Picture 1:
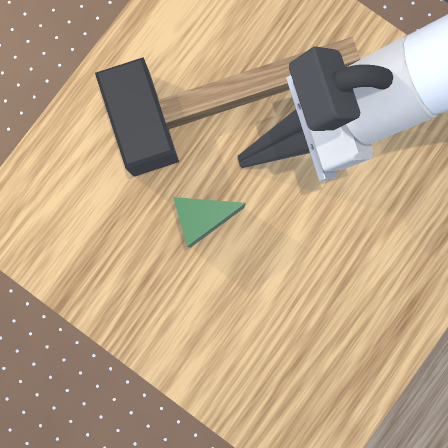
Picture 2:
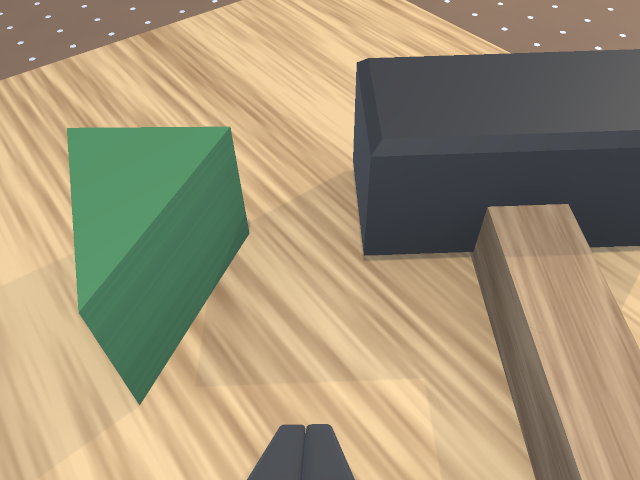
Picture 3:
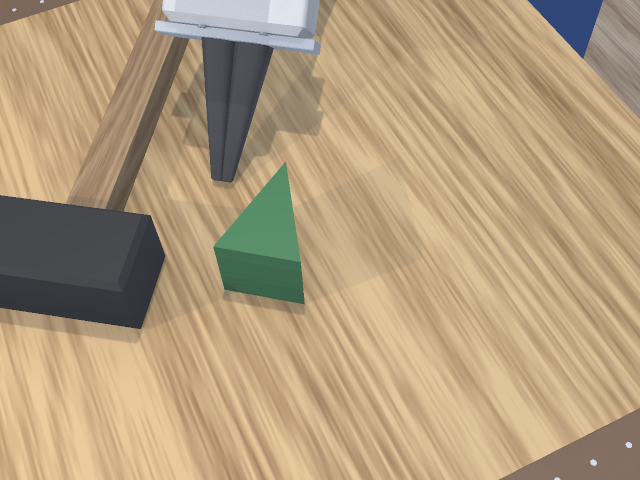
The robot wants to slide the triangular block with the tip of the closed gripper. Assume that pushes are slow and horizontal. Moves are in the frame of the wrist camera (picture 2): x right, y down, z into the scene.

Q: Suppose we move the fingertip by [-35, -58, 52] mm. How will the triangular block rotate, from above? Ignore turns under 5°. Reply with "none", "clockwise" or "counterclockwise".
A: counterclockwise
